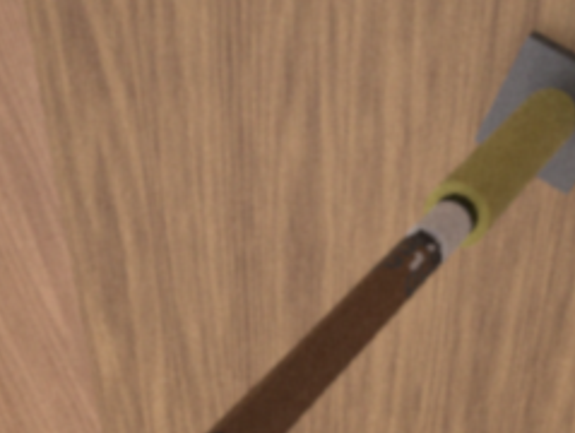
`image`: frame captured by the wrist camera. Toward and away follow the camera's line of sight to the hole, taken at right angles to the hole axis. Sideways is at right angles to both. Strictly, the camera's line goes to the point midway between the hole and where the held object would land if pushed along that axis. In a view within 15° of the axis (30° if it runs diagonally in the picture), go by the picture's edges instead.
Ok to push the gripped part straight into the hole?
Yes. It's lined up and straight, so push it straight in.
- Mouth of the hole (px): [456, 215]
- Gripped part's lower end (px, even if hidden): [450, 221]
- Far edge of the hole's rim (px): [441, 231]
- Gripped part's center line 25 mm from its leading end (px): [397, 277]
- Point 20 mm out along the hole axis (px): [415, 258]
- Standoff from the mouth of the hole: 0.0030 m
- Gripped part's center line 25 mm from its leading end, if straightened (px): [397, 277]
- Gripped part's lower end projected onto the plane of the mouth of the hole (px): [456, 215]
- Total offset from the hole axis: 0.0000 m
